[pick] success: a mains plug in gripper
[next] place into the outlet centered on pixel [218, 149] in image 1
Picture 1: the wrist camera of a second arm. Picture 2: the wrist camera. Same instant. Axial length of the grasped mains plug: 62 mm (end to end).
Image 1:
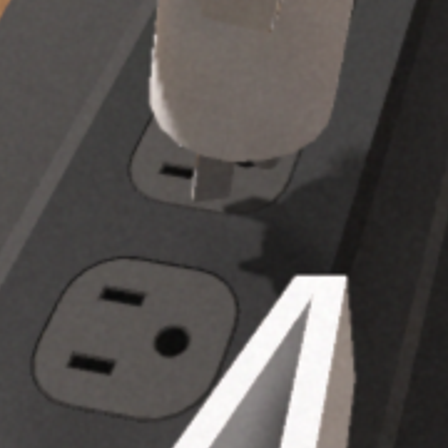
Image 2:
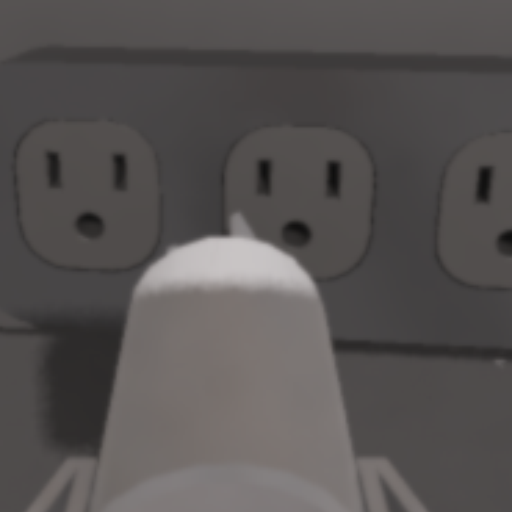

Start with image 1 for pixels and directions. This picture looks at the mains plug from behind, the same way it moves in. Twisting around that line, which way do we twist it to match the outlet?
Clockwise.

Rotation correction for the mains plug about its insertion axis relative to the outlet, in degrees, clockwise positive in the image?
+30

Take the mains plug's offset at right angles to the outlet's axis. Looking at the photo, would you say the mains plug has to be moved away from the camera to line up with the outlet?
Yes

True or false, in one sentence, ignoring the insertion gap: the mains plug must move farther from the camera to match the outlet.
True, it must move farther from the camera.

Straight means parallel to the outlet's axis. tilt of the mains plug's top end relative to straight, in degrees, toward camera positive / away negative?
-2°

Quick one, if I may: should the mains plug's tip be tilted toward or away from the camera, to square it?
Away

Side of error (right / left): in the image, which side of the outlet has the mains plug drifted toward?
Right

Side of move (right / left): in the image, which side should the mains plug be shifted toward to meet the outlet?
Left

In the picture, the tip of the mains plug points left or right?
left

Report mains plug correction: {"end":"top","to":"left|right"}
{"end":"top","to":"left"}
